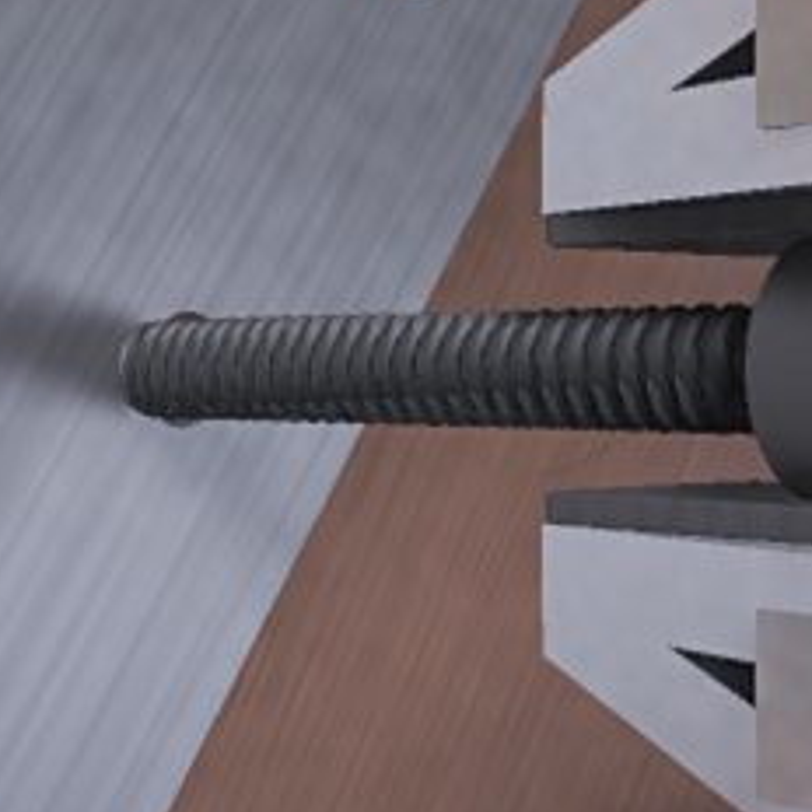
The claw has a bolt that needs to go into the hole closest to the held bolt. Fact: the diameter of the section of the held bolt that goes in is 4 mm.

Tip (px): (149, 369)
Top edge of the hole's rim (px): (191, 311)
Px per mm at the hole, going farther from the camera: 17.8
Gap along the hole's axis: 0.3 mm
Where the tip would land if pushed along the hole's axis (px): (144, 368)
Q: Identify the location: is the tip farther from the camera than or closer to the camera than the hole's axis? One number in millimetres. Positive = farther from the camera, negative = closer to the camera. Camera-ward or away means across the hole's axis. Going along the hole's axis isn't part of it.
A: -2.2
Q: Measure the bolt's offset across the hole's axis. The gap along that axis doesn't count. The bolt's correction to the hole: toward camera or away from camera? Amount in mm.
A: Away from camera, 2.2 mm.
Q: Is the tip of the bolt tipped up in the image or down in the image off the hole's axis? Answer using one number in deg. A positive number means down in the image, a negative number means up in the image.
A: +4
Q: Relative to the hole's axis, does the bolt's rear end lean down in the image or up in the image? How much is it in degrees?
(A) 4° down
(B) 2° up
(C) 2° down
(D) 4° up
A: D
